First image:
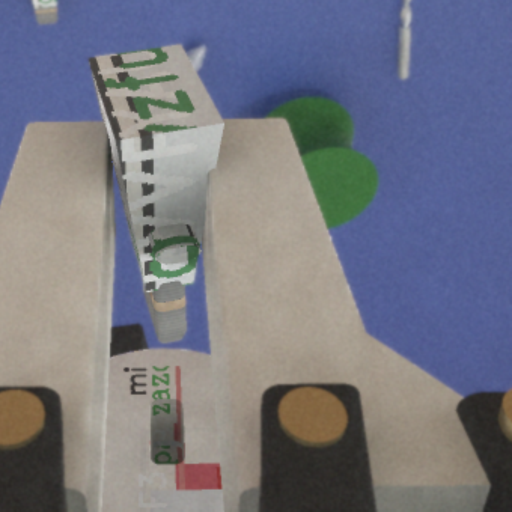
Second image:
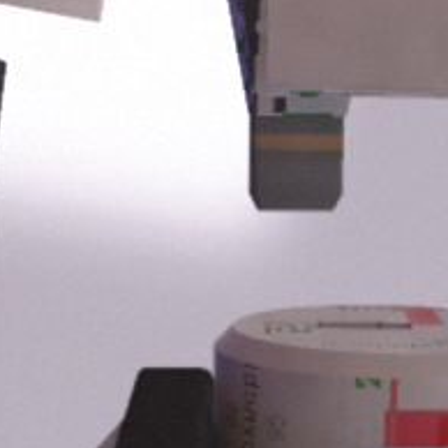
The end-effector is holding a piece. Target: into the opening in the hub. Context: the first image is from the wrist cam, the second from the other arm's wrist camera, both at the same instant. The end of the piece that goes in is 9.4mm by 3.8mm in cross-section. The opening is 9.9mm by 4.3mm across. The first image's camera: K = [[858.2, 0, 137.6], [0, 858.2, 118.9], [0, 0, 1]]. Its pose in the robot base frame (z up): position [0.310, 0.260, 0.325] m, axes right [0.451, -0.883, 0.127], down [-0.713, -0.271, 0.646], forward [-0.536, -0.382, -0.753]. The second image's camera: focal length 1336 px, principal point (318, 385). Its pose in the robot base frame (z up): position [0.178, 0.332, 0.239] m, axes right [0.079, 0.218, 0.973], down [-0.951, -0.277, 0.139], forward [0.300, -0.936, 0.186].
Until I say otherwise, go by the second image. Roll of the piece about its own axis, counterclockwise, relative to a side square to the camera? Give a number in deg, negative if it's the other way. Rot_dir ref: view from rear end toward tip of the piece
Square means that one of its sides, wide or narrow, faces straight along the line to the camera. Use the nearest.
12.4

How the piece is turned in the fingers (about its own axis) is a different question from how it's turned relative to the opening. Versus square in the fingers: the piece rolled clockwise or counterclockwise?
Counterclockwise

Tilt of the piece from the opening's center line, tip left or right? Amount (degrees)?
0.1° left

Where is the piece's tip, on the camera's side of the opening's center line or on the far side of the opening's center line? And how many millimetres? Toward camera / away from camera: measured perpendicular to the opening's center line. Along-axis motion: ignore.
0 mm

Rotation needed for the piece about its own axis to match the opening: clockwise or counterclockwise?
Clockwise

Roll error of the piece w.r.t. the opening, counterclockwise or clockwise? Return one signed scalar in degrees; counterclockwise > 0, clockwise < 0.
12.0
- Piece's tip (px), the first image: (165, 319)
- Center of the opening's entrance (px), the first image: (167, 430)
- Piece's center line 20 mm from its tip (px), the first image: (157, 193)
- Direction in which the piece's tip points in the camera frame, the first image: [0.06, 0.85, 0.53]
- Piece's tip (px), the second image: (295, 209)
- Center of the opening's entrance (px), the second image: (365, 325)
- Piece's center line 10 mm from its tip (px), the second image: (296, 109)
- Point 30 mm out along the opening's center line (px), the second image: (372, 27)
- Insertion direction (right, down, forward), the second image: [-0.02, 0.98, 0.20]
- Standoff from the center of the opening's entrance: 12 mm
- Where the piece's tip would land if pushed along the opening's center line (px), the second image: (293, 324)
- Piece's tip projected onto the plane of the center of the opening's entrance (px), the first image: (166, 383)

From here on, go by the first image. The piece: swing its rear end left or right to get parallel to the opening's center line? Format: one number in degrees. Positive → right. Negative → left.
1.5
